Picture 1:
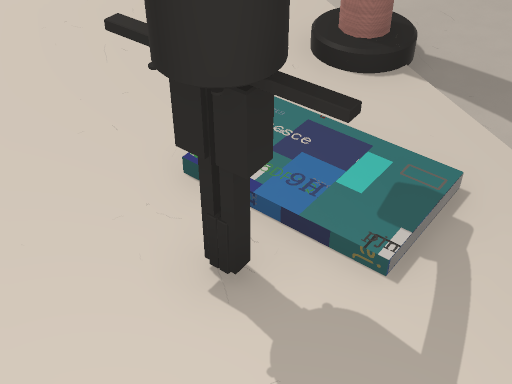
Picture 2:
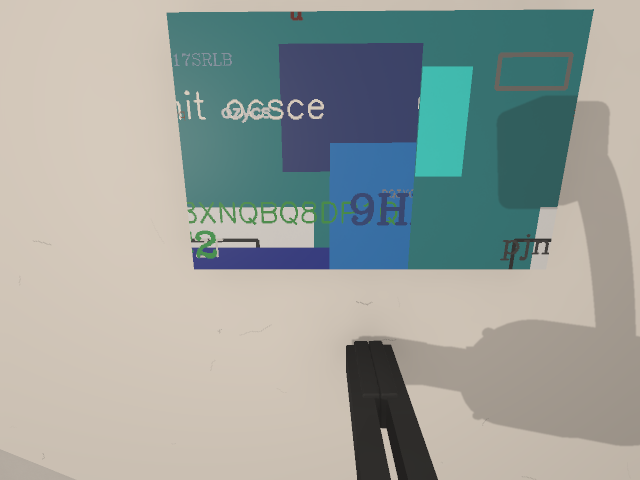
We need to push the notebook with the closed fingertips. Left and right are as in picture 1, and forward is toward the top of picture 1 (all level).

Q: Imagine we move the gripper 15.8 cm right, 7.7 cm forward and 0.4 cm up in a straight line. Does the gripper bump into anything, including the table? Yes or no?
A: Yes
